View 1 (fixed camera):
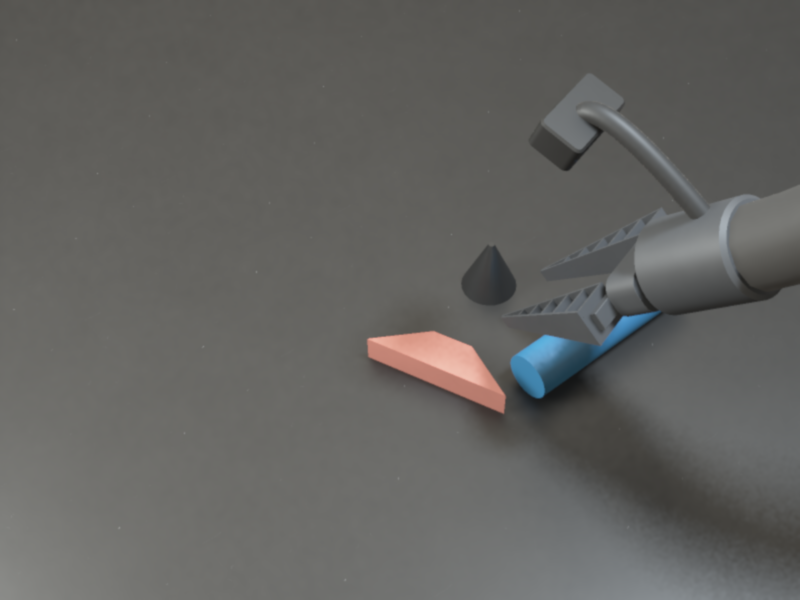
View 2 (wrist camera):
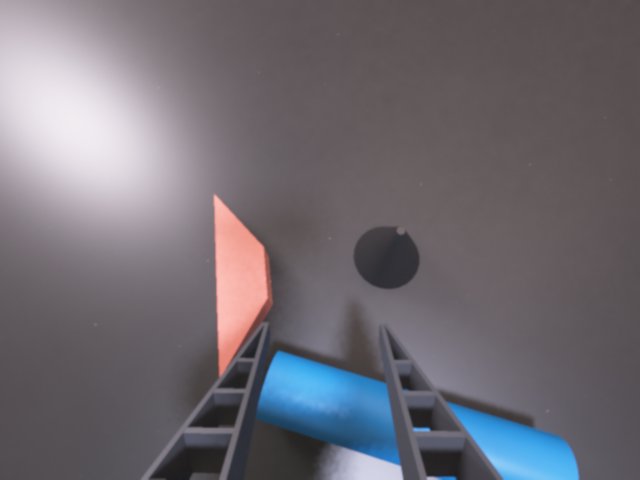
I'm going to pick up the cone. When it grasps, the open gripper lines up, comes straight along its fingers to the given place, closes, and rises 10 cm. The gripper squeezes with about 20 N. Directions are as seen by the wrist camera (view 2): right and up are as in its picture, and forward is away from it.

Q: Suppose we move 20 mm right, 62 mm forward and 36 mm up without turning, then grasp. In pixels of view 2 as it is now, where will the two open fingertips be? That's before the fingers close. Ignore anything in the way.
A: (314, 251) and (394, 252)

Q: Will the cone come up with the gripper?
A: No
